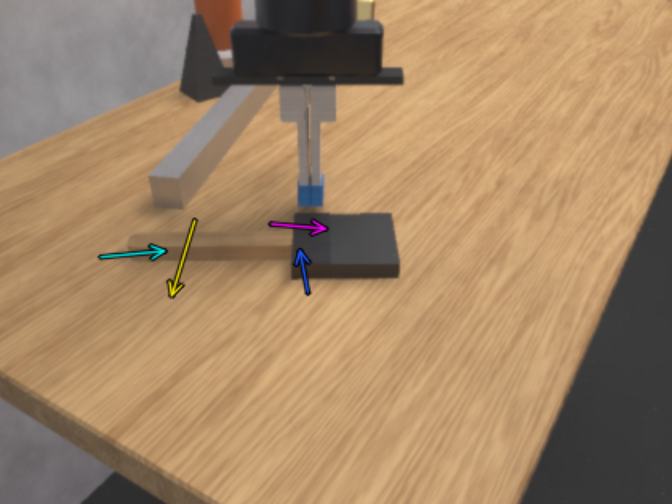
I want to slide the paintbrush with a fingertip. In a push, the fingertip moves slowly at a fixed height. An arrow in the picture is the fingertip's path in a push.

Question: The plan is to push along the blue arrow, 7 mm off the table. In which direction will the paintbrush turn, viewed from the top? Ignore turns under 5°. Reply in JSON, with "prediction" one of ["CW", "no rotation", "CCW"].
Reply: {"prediction": "no rotation"}
